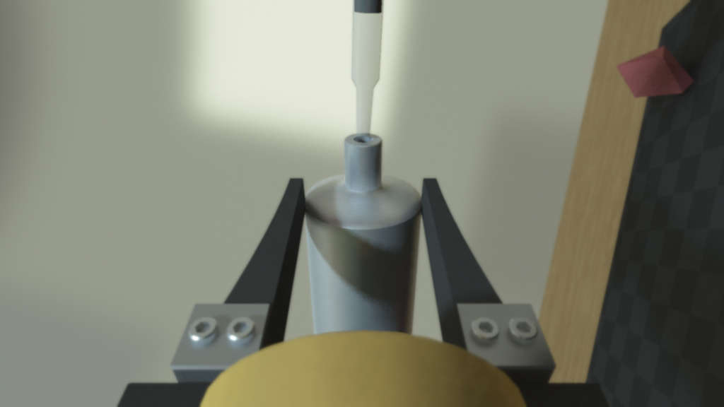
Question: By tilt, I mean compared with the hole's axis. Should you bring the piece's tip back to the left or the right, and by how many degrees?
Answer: The right, 2°
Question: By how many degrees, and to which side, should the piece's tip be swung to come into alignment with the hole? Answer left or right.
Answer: 2 degrees, right
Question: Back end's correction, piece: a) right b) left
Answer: b
